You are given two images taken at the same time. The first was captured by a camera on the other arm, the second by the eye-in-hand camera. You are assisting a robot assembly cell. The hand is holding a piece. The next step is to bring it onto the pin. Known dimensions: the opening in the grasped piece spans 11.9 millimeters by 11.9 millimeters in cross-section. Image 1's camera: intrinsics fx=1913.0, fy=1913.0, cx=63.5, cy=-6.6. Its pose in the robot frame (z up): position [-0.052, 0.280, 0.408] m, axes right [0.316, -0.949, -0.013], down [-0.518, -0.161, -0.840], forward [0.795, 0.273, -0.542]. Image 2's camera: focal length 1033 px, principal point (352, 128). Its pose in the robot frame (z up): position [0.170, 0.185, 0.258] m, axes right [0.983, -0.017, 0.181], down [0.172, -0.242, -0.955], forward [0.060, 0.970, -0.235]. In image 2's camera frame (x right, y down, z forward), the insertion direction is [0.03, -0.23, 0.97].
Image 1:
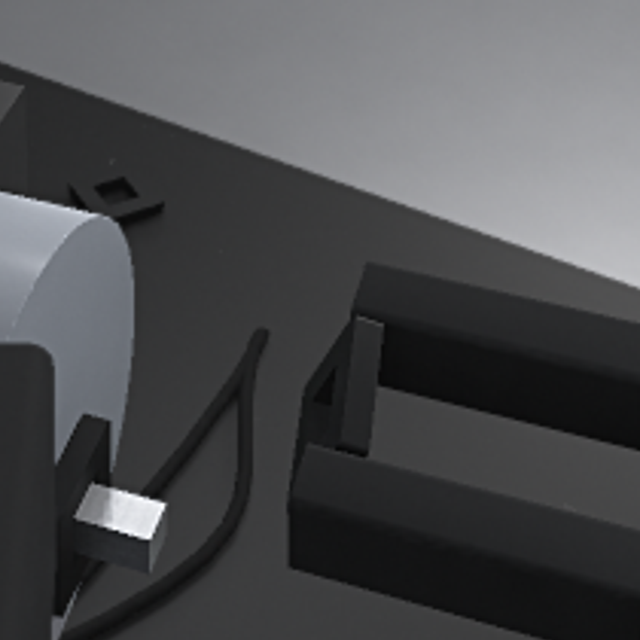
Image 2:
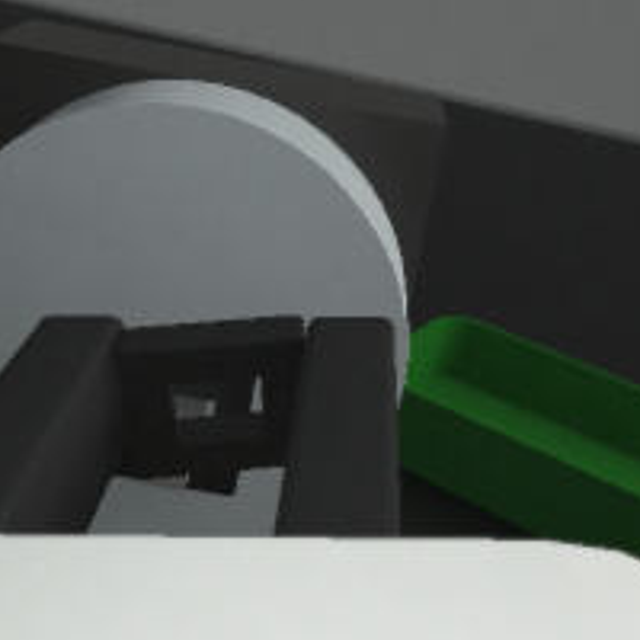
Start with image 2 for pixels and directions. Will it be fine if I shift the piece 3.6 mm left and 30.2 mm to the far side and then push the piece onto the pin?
No. Swing the piece's tail end 15 degrees left and 16 degrees to the near side, pivoting on its leading end. Turn it 11 degrees clockwise, as seen from its tail end. Then make that move, and slide it straight on.
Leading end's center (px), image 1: (319, 413)
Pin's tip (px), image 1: (157, 539)
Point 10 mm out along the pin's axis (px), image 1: (215, 555)
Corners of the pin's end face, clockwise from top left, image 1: (166, 503), (165, 537), (149, 574), (149, 540)
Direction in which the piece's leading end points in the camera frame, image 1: [-0.95, -0.32, -0.04]
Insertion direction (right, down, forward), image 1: [-0.93, -0.19, 0.31]
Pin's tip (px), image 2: (162, 465)
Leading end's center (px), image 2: (216, 384)
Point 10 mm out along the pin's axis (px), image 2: (149, 500)
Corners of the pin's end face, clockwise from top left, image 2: (141, 438), (190, 447), (183, 491), (134, 482)
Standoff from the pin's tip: 23.7 mm
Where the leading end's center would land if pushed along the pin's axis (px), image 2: (240, 314)
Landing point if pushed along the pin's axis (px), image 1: (176, 376)
